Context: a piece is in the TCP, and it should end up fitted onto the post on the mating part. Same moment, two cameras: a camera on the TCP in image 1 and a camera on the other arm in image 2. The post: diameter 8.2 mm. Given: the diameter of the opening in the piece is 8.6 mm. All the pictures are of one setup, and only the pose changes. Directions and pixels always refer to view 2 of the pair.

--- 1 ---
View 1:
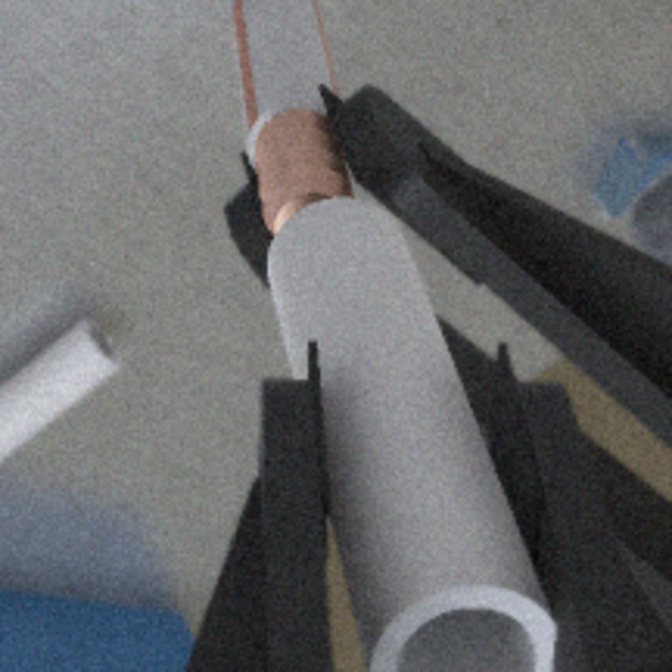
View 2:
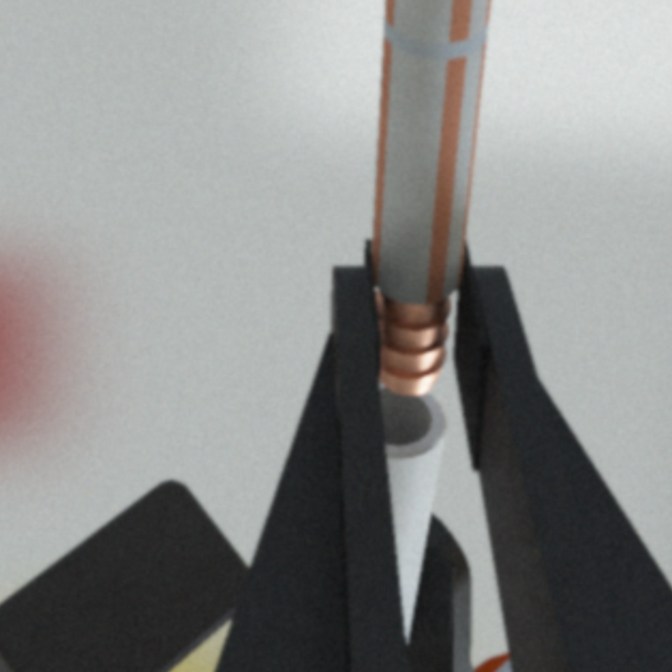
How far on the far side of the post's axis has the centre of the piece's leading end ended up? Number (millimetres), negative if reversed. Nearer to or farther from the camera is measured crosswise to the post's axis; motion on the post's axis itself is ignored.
-1
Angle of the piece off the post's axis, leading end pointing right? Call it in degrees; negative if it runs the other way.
2.7
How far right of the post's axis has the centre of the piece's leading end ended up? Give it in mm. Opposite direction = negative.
-1
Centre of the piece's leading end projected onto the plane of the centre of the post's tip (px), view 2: [396, 379]
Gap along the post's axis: 6 mm

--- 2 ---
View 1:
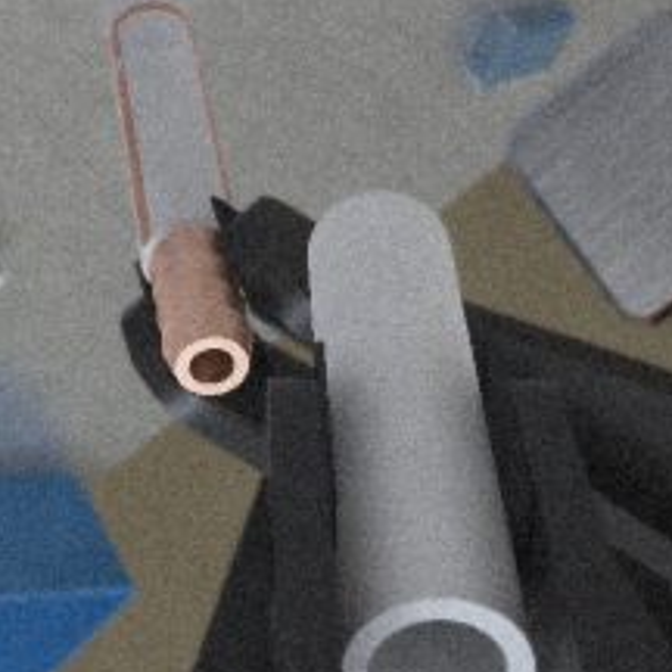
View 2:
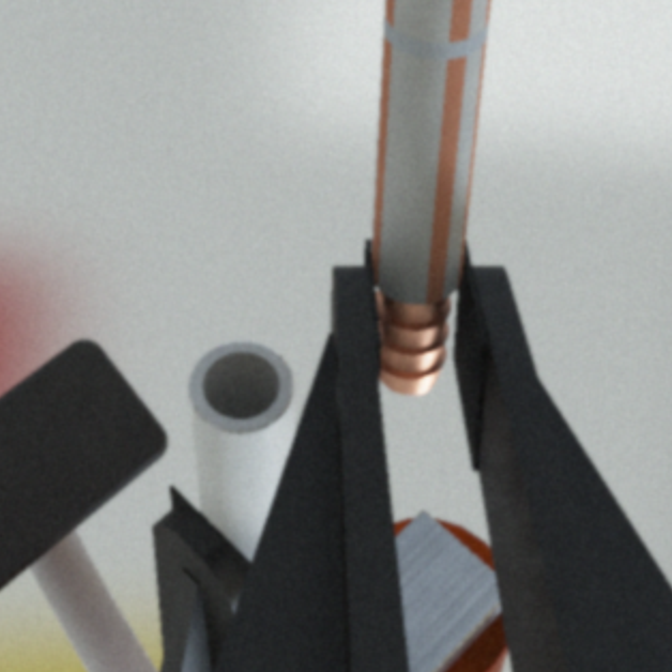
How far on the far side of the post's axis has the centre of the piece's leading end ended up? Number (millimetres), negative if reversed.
-2
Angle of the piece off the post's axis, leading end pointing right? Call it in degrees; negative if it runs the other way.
0.2
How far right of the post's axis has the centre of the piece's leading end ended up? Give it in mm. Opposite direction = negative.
-18
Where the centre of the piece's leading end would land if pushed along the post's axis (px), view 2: [241, 378]
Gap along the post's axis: 1 mm

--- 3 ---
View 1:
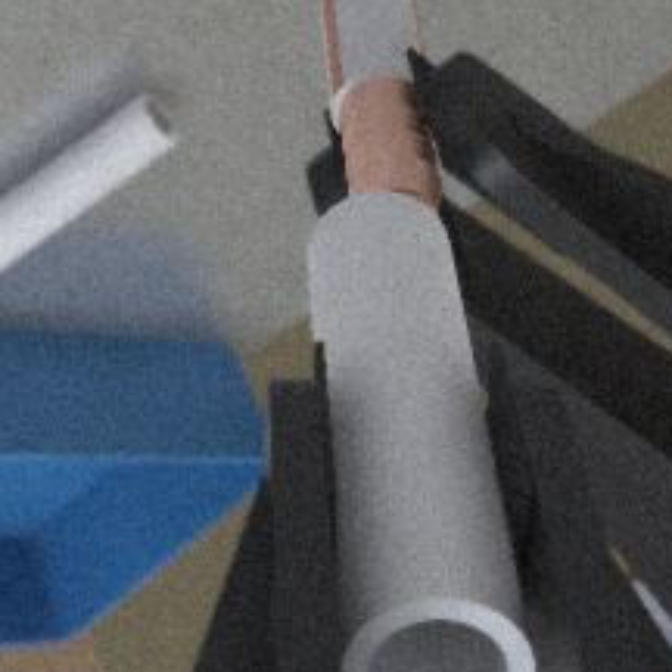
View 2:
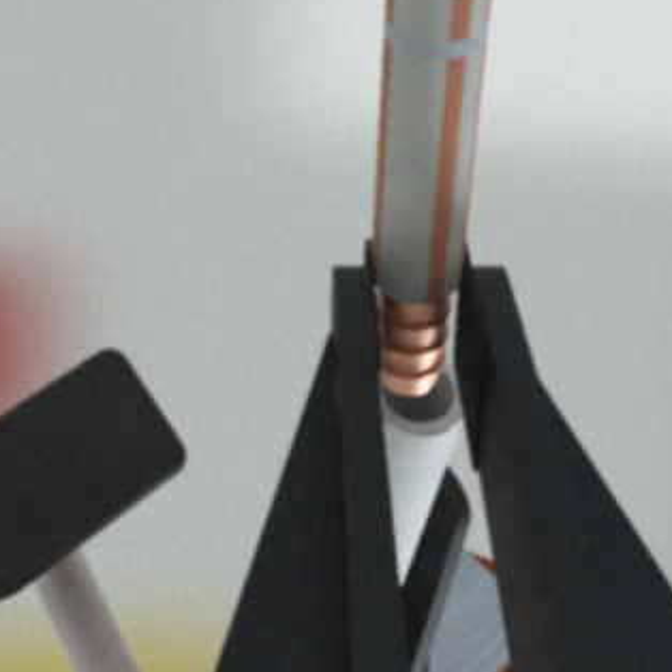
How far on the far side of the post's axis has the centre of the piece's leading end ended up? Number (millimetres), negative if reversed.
2
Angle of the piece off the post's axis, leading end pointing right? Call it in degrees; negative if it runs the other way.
7.1
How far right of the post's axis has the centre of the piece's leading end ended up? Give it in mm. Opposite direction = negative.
1
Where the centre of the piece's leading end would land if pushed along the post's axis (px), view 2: [419, 362]
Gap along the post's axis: 5 mm

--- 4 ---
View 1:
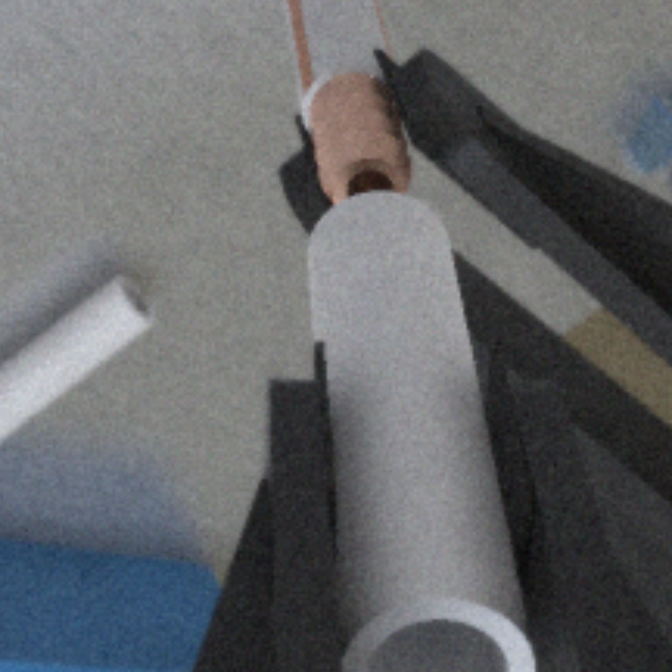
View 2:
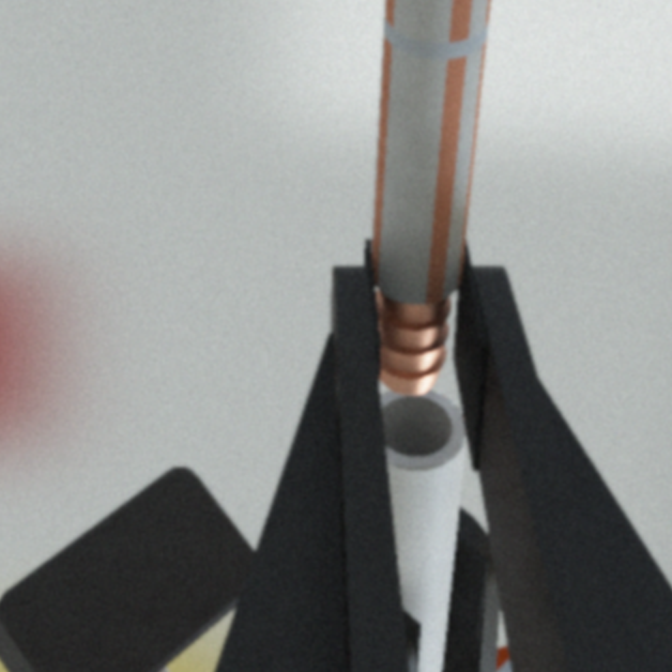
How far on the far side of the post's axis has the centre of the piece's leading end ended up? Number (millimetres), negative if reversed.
-1
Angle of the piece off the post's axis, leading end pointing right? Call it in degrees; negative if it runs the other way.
-0.8
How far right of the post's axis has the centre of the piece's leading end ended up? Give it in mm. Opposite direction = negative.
1
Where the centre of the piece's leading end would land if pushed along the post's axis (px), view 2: [418, 381]
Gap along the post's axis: 7 mm
